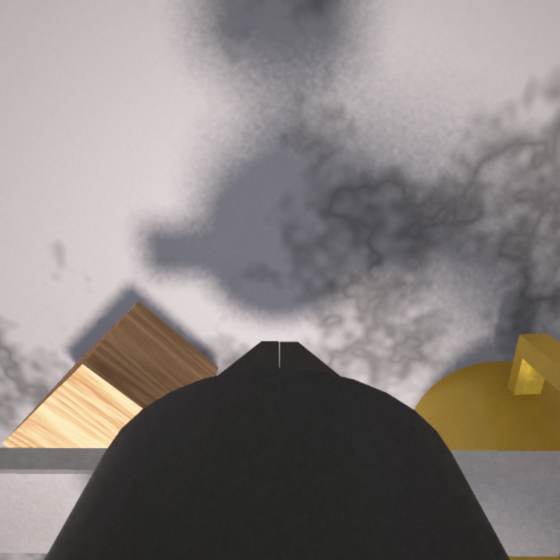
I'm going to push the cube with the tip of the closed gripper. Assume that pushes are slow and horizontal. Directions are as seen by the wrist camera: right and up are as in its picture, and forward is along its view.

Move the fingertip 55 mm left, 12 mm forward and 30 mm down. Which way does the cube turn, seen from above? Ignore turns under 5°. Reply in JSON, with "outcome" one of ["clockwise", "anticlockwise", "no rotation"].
{"outcome": "no rotation"}

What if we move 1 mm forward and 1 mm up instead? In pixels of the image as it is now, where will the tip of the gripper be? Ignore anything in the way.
(279, 345)

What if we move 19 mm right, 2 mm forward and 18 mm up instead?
(333, 297)

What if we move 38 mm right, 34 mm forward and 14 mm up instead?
(364, 304)

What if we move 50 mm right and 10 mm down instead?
(419, 376)

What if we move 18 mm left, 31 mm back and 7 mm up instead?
(212, 344)

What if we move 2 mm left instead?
(272, 349)

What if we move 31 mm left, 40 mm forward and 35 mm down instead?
(213, 406)
